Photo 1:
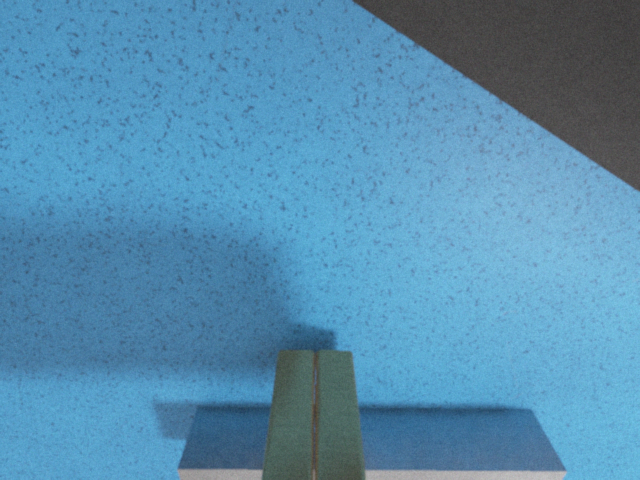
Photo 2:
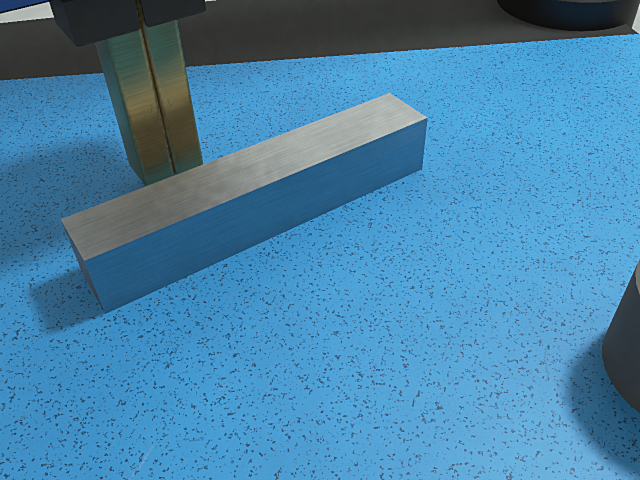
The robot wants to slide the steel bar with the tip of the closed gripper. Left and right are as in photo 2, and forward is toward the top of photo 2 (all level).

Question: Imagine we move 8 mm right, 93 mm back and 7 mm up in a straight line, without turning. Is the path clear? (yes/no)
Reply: no
